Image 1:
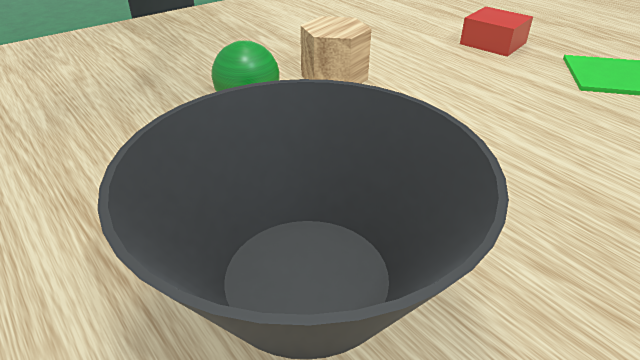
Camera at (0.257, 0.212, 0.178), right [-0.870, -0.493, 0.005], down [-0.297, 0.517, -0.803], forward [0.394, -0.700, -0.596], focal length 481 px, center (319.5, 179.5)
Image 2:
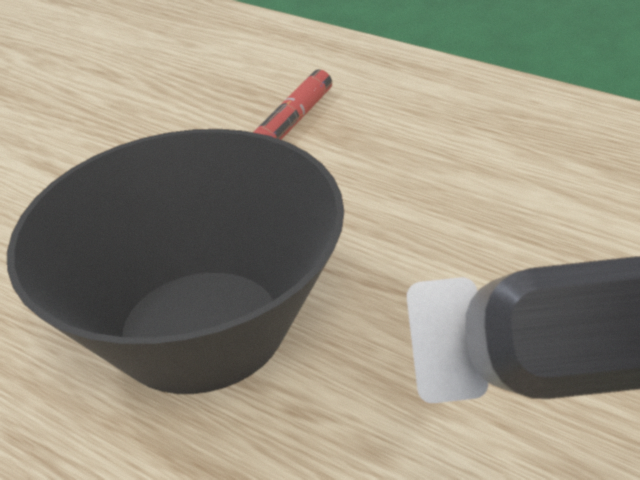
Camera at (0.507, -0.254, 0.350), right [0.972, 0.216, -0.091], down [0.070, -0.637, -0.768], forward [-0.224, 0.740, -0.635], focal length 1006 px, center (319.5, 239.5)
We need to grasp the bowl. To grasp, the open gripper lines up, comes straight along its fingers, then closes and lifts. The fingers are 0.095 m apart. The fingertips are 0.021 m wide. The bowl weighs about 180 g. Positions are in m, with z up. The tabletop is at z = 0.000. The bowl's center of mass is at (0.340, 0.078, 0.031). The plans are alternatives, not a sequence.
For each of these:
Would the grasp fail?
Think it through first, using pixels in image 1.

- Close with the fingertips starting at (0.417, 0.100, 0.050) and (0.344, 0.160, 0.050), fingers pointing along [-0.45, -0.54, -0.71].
Open fingertips: (134, 173) and (155, 343)
Their height above the table: 0.050 m
Way in: clear.
The fingers overlap it by 0.022 m from their tips.
They meet a corner or a slope.
That's too steep for friction to hold.
Answer: Yes.

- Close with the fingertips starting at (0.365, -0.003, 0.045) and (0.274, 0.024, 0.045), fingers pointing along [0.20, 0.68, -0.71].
Open fingertips: (340, 115) and (491, 190)
Their height above the table: 0.045 m
Way in: clear.
The fingers overlap it by 0.017 m from their tips.
They meet a corner or a slope.
That's too steep for friction to hold.
Answer: Yes.
